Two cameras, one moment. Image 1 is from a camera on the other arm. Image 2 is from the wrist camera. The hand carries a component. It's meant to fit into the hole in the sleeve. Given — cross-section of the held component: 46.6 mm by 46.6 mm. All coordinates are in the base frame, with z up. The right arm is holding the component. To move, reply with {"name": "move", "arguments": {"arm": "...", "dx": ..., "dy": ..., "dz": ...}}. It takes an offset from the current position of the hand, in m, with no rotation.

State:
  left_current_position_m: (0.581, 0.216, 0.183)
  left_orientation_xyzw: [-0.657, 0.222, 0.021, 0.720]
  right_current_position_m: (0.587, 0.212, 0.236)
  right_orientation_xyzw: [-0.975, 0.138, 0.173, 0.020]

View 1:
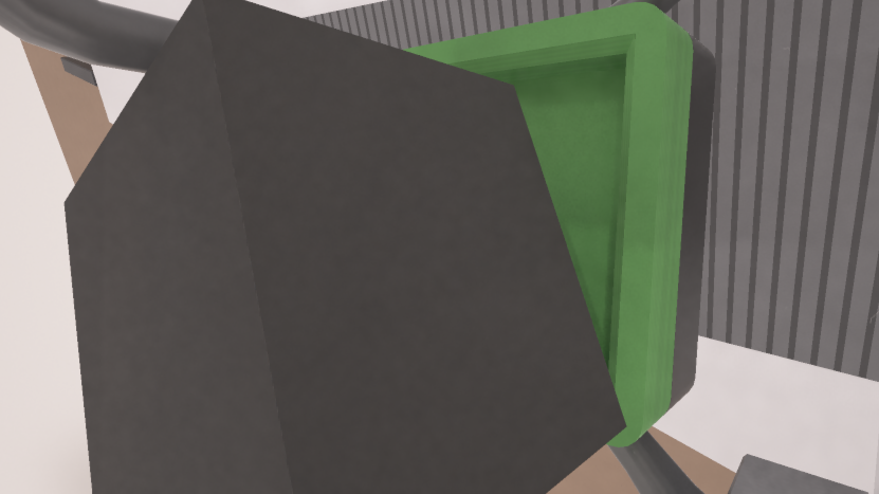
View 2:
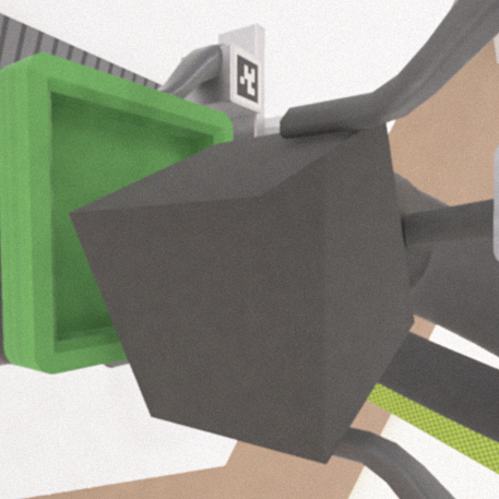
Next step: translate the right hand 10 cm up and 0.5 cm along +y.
{"name": "move", "arguments": {"arm": "right", "dx": 0.000, "dy": 0.005, "dz": 0.100}}
